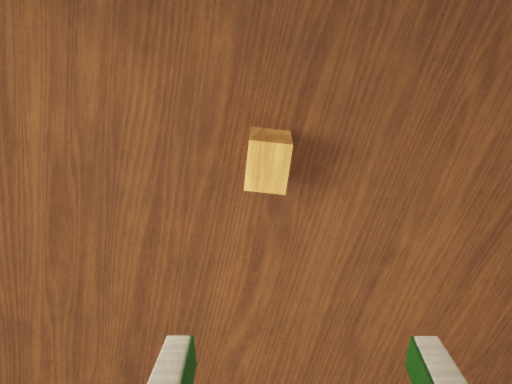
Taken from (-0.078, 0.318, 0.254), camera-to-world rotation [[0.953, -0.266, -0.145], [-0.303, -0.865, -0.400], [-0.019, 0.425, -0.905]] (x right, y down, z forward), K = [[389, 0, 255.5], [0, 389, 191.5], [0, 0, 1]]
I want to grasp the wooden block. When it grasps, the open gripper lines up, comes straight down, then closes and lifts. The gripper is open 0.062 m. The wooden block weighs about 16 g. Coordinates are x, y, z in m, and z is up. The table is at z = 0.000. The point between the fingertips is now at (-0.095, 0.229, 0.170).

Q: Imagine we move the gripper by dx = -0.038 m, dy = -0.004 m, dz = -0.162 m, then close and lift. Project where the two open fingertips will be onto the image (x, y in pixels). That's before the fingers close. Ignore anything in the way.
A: (183, 179) and (273, 179)

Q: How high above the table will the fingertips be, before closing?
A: 0.008 m

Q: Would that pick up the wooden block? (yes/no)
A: no
